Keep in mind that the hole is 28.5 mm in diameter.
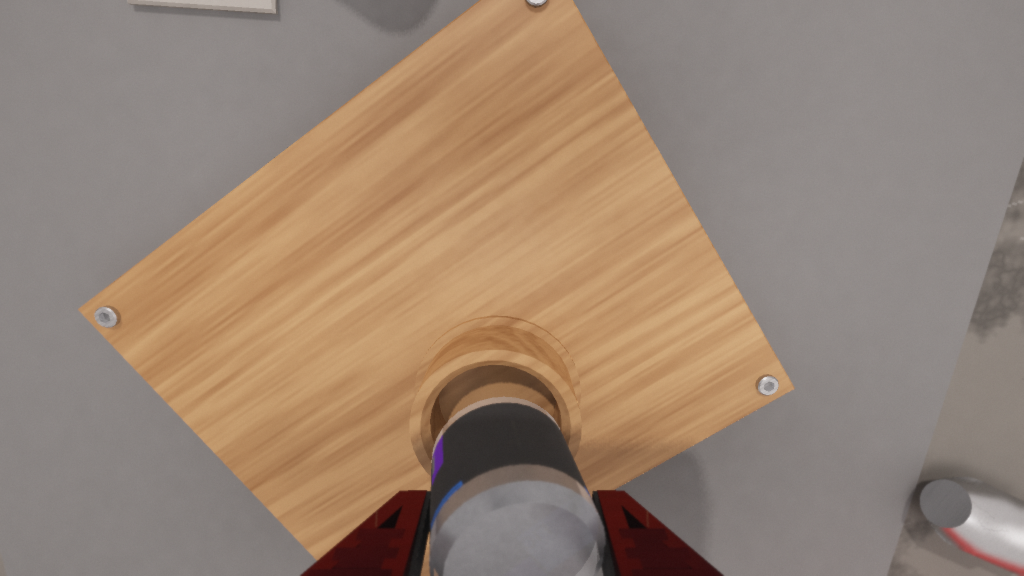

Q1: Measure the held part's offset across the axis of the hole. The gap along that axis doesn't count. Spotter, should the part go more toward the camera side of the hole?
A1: Yes

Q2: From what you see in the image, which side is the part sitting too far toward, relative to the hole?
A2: The right

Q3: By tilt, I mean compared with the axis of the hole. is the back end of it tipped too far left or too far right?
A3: right

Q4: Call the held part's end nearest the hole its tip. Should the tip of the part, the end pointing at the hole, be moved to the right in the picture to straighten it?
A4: Yes
